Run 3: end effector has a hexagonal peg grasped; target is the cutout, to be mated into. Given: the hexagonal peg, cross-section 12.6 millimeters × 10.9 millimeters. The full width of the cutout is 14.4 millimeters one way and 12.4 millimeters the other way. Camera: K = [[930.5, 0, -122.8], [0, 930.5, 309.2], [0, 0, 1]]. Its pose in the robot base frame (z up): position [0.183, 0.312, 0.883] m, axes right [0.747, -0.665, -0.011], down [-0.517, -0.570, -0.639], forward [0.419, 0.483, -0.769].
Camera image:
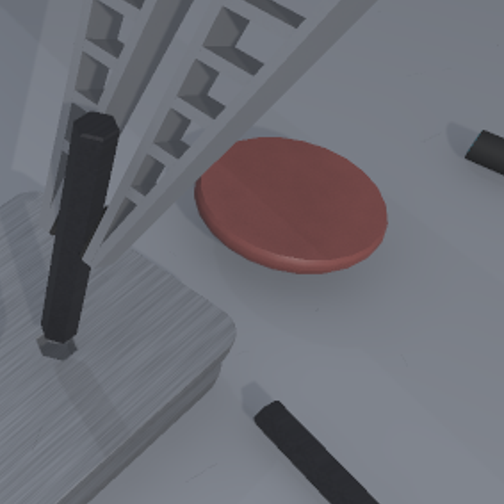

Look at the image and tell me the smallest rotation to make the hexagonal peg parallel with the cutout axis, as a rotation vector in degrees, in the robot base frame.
[0, 2, 0]
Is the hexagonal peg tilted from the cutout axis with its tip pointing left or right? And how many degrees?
right, 1°
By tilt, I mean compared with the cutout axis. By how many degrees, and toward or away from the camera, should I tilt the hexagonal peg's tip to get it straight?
2 degrees, toward the camera.
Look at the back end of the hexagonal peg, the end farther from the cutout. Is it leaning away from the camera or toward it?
Toward it
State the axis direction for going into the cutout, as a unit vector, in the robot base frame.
[0.00, 0.00, -1.00]
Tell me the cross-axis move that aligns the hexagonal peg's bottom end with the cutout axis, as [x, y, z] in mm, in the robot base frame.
[1.1, 0.0, 0.0]
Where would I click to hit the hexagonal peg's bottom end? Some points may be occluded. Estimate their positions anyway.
(58, 330)
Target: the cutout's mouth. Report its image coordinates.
(57, 343)
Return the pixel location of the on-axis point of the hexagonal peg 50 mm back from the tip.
(77, 230)
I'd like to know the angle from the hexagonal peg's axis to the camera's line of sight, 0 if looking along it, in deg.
38°
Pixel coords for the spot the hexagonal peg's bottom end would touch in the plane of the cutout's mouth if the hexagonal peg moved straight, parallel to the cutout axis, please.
(55, 345)
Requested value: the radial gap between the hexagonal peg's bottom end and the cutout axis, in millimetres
1 mm
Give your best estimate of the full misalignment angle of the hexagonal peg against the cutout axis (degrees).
2°
